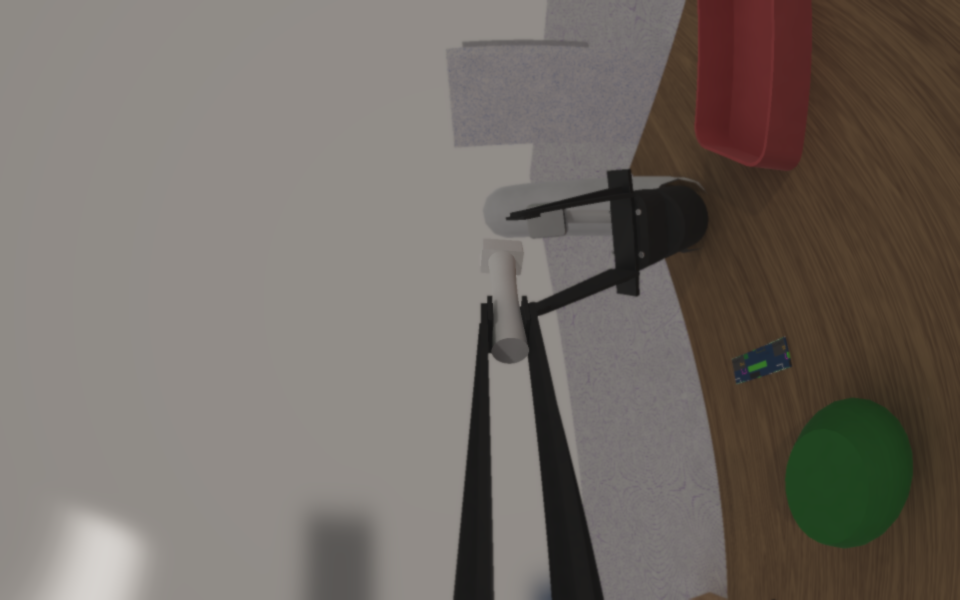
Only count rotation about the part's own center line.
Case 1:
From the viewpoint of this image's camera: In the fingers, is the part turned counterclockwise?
no
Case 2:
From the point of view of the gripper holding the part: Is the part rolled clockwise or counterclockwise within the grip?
clockwise
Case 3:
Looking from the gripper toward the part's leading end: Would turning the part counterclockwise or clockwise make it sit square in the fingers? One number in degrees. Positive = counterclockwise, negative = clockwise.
4
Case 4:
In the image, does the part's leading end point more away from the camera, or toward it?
away
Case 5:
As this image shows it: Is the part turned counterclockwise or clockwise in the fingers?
clockwise
